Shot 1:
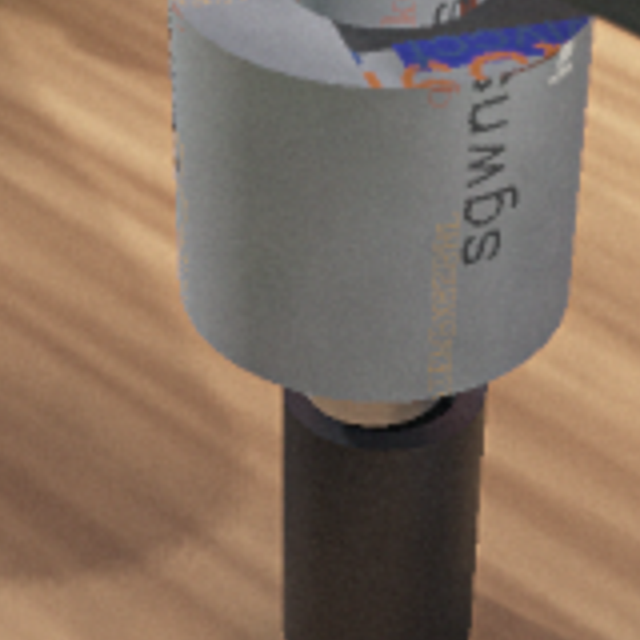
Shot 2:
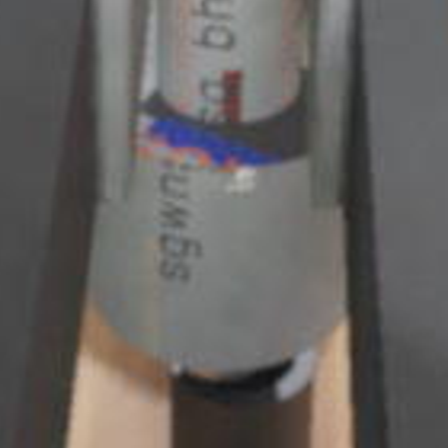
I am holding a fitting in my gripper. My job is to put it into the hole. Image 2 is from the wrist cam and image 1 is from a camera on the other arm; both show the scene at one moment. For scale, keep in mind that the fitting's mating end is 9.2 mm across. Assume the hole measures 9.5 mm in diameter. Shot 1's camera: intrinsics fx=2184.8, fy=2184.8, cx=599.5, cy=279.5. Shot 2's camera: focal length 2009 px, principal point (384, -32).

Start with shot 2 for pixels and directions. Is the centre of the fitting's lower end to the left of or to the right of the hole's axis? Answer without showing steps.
left
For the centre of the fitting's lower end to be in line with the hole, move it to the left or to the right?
right
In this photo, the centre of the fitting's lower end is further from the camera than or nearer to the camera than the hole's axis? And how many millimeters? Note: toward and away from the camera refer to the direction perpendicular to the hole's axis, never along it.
nearer, 0.8 mm
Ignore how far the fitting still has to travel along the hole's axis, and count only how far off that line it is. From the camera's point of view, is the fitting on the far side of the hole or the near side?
The near side
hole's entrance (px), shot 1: (384, 382)
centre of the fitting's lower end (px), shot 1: (373, 380)
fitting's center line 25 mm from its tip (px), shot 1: (383, 33)
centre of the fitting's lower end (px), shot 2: (222, 344)
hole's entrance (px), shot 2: (243, 354)
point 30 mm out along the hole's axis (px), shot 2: (252, 79)
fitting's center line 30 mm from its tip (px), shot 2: (229, 66)
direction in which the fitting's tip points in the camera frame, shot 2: [-0.06, 0.84, 0.53]
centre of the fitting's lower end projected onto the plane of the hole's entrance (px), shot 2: (222, 359)
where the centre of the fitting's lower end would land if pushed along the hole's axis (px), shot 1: (373, 401)
